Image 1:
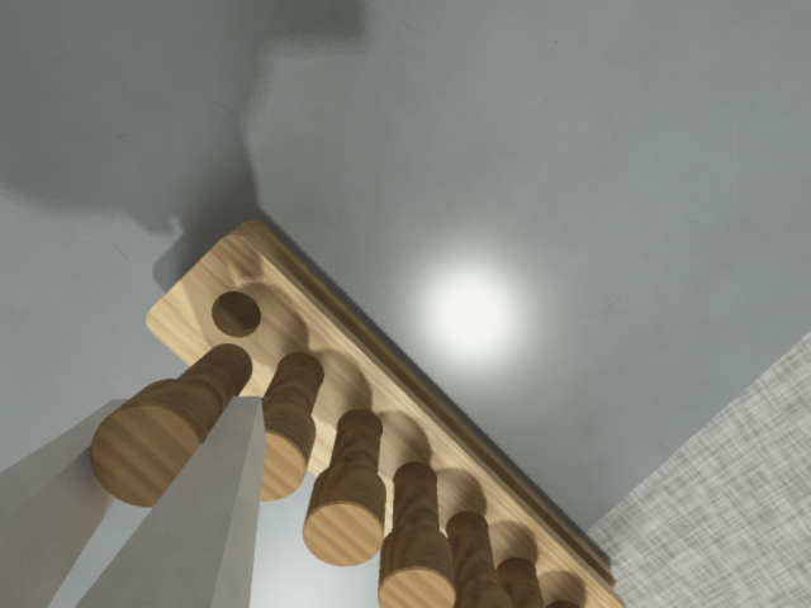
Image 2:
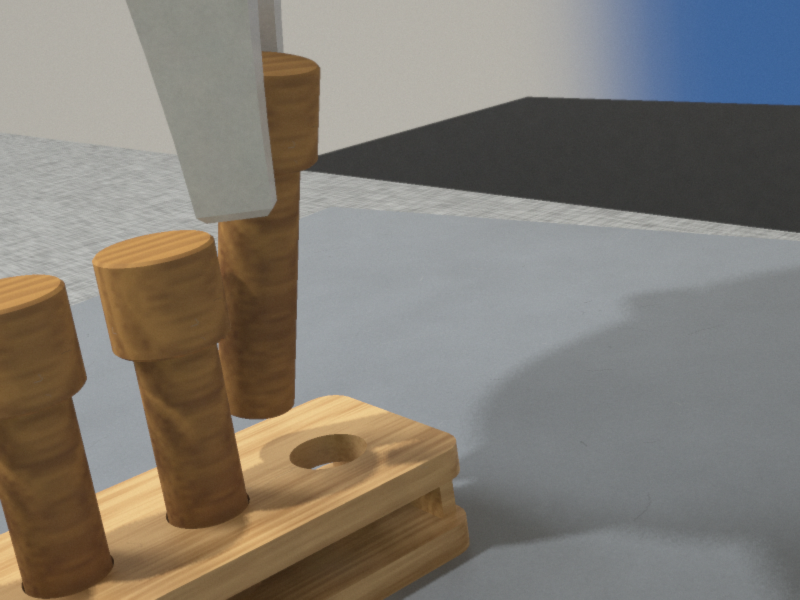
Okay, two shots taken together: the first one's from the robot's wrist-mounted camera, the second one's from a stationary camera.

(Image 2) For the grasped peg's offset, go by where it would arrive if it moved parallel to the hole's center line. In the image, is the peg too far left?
Yes

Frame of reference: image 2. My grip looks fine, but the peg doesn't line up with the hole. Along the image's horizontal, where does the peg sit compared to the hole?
To the left of it.

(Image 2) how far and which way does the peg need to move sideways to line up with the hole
10.7 mm right

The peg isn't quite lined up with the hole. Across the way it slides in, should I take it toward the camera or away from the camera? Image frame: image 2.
toward

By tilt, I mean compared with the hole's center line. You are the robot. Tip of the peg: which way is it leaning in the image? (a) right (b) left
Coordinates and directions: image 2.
b

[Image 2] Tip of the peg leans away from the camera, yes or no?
Yes

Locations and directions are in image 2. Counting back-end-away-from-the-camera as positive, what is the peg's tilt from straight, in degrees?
-7 degrees

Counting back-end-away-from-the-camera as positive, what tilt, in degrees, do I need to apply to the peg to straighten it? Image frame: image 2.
7 degrees
